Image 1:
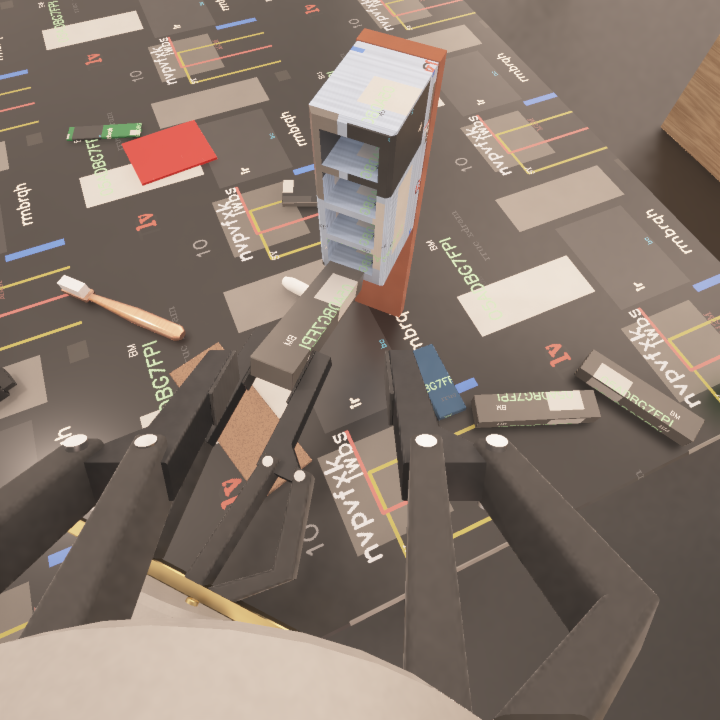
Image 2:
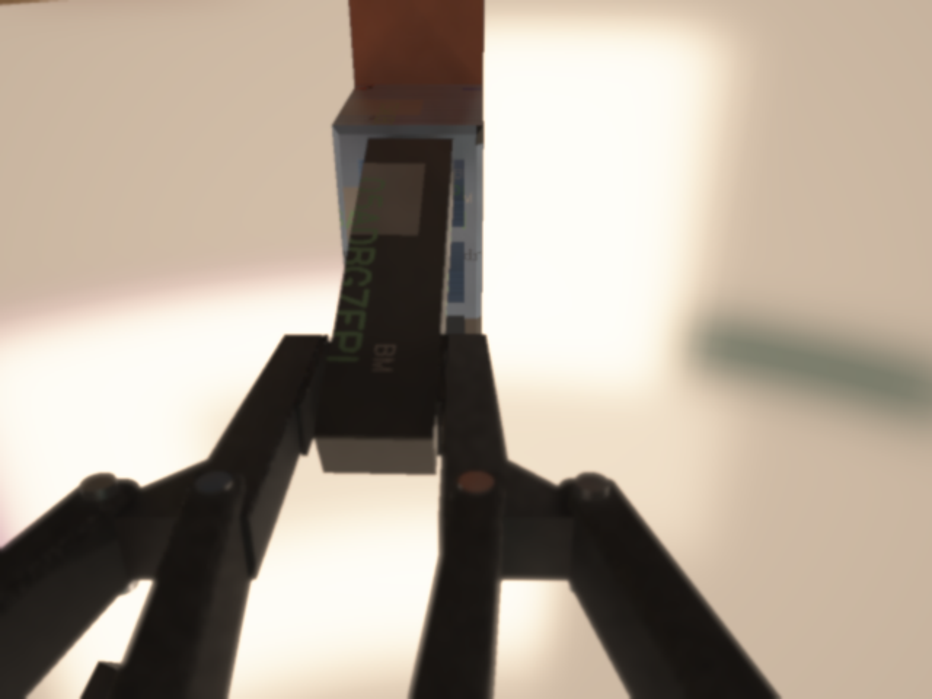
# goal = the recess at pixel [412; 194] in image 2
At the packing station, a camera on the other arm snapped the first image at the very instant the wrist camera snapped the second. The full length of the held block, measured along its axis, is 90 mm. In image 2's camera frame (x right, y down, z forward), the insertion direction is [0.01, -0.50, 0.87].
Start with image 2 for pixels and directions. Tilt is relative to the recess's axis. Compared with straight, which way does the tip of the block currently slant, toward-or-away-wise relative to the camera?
Toward the camera
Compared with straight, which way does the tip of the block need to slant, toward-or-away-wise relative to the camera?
Away from the camera
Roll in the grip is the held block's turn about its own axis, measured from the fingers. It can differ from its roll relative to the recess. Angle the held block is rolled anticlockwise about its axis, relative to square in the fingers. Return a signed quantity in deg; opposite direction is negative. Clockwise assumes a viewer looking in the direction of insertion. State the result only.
0.3
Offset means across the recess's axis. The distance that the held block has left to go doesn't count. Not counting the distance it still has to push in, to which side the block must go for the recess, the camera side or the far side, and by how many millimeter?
To the far side, 11 mm.
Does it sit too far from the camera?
No.
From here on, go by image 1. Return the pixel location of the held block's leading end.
(346, 274)
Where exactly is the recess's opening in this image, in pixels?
(350, 257)
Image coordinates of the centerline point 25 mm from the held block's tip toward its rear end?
(328, 297)
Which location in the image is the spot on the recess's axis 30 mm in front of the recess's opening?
(326, 298)
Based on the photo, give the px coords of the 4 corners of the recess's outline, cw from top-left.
(326, 238), (373, 254), (372, 275), (328, 260)
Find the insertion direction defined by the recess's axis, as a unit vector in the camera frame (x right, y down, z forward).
[0.40, -0.81, 0.42]
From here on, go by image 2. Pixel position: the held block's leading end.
(411, 157)
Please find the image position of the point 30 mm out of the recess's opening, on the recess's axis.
(404, 236)
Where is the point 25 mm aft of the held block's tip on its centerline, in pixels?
(404, 222)
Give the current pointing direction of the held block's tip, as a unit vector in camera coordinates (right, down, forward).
[0.03, -0.76, 0.65]
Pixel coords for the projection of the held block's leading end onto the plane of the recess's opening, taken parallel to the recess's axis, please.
(413, 153)
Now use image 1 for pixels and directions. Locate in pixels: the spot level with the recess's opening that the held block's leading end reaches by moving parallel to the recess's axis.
(349, 269)
